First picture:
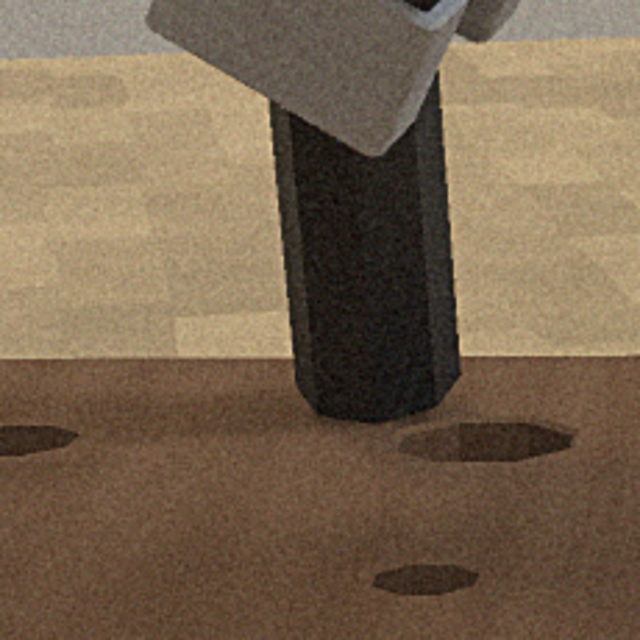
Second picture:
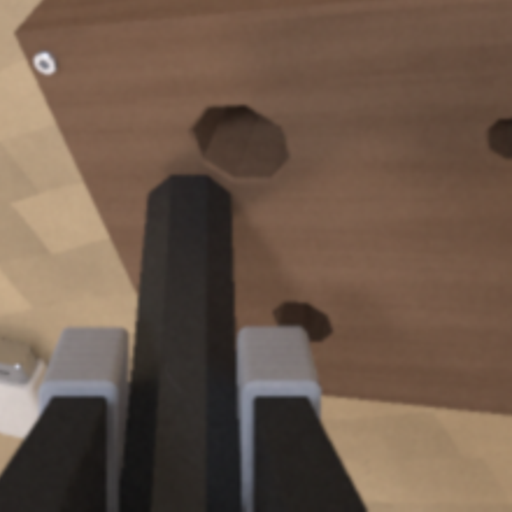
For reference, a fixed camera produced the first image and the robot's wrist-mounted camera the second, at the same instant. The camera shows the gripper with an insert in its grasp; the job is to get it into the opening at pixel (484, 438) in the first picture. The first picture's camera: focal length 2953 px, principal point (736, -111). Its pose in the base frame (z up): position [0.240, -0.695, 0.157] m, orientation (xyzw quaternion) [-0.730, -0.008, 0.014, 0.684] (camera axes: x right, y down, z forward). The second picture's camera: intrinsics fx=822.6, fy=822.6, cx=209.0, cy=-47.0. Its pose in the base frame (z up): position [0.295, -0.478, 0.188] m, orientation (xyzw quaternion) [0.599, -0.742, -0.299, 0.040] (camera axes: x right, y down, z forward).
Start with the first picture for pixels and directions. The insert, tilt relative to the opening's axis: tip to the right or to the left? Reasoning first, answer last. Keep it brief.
Tip at (378, 380)
20 mm back along its center line: (363, 198)
If it were straight, that would be at (375, 178)
The difference has a component of 11.2 px to the left
At about 10.47 px/mm, that's 11.2 / 10.47 = 1.1 mm
Its back end leans asin(1.1 / 20) = 3° that way, so its tip points to the right
So: Right
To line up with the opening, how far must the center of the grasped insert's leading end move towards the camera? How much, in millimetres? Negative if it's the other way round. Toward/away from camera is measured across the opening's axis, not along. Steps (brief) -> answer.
The first picture: tip at (378, 380), opening at (484, 438)
The second picture: tip at (189, 206), opening at (239, 145)
Let g be the gap along the axis, d the offset away from the first picture's camera, and s the offset to the right in the first picture
s ≈ -10.0 mm
In the first picture it looks 5.8 mm out along the axis: 0.97 g + 0.24 d = 5.8
In the second picture it looks -4.3 mm across the axis (right is positive): -0.77 d - 0.64 s = -4.3
Solving: g = 2.5 mm, d = 13.9 mm
So: 13.9
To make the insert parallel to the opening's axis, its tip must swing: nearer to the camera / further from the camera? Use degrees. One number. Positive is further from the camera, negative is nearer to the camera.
-18
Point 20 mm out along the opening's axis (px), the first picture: (481, 226)
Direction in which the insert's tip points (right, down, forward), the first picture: [0.03, 0.93, 0.37]
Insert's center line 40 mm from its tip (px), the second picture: (183, 418)
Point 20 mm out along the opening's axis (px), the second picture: (203, 235)
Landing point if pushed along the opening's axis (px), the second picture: (194, 195)
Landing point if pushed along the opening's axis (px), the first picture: (379, 407)
